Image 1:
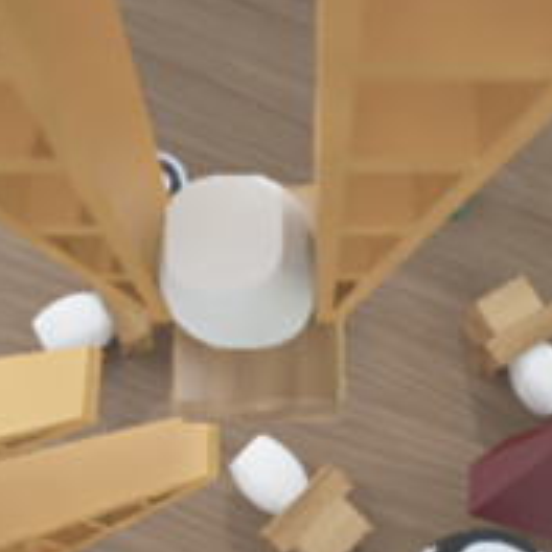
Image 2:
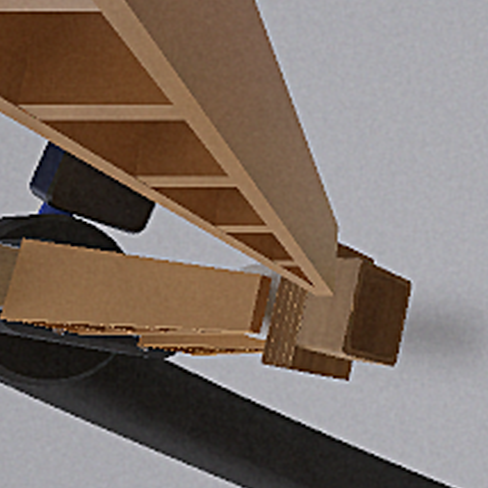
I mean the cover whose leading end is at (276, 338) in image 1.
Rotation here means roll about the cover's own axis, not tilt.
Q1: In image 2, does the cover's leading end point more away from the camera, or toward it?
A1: toward

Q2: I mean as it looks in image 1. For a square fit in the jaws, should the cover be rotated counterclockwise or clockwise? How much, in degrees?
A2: 0°
